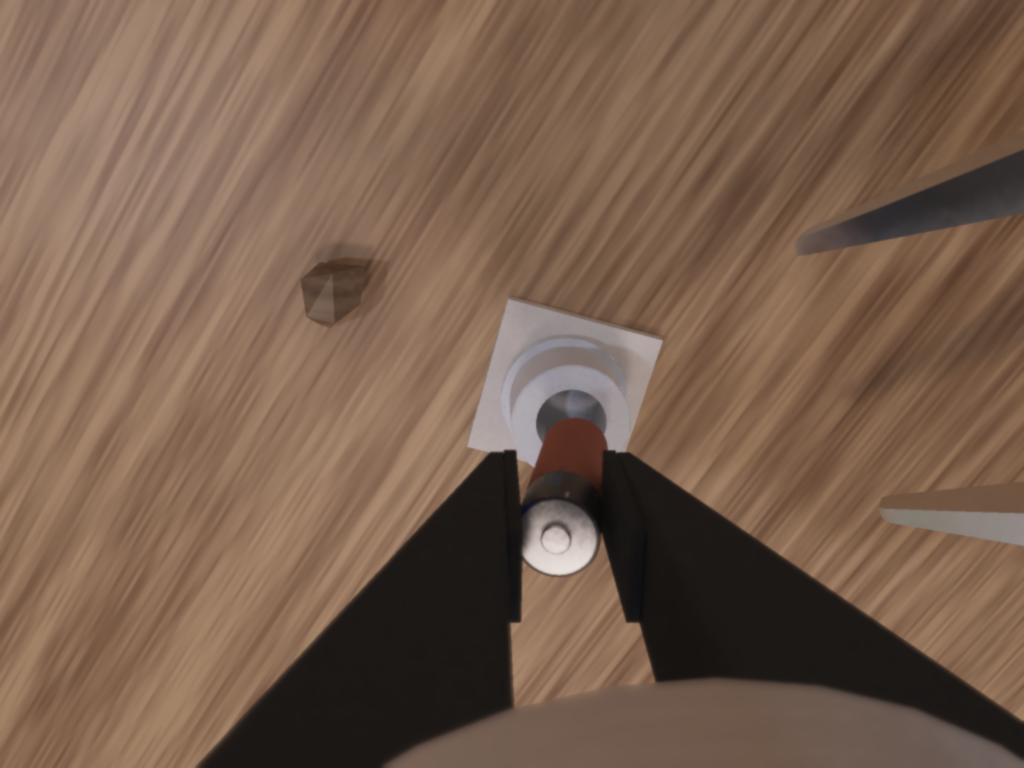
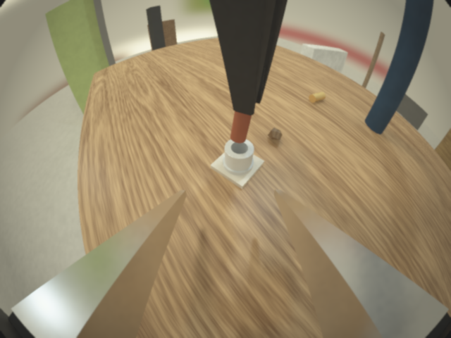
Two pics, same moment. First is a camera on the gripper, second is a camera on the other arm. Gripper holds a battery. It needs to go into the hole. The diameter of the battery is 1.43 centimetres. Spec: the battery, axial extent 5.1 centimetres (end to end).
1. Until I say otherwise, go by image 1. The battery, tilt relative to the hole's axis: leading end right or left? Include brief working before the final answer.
Leading end at (575, 448)
50 mm back along its center line: (556, 537)
If it were straight, that would be at (604, 556)
The difference has a component of 40.9 px left
At about 6.14 px/mm, that's 40.9 / 6.14 = 6.7 mm
Its back end leans asin(6.7 / 50) = 8° that way, so its leading end points right
=> Right

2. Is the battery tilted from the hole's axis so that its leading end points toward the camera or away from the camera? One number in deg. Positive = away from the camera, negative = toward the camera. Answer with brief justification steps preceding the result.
Leading end at (575, 448)
50 mm back along its center line: (556, 537)
If it were straight, that would be at (604, 556)
The difference has a component of 28.6 px toward the camera
At about 5.56 px/mm, that's 28.6 / 5.56 = 5.1 mm
Its back end leans asin(5.1 / 50) = 6° that way, so its leading end points away from the camera
=> 6

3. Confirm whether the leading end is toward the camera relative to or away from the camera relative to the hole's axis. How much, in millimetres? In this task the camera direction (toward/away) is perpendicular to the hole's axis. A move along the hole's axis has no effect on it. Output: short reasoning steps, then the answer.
Image 1: leading end at (575, 448), hole at (571, 423)
Image 2: leading end at (237, 138), hole at (239, 147)
Let g be the gap along the axis, d the offset away from image 1's camera, and s the offset to the right in image 1
s ≈ -0.6 mm
In image 1 it looks 5.5 mm out along the axis: 0.34 g + 0.94 d = 5.5
In image 2 it looks 7.9 mm out along the axis: 0.7 g + 0.02 d - 0.71 s = 7.9
Solving: g = 10.6 mm, d = 2.0 mm
=> 2.0 mm away

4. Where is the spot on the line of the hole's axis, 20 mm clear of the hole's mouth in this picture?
(579, 454)

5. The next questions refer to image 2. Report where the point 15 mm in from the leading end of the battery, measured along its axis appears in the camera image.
(240, 124)

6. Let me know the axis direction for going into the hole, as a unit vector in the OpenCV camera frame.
[0.00, 0.60, 0.80]

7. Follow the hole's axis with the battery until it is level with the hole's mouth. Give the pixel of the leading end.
(237, 146)

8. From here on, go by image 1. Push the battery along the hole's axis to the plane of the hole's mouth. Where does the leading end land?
(570, 432)

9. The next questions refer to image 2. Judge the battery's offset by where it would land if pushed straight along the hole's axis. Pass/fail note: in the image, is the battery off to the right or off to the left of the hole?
Off to the left
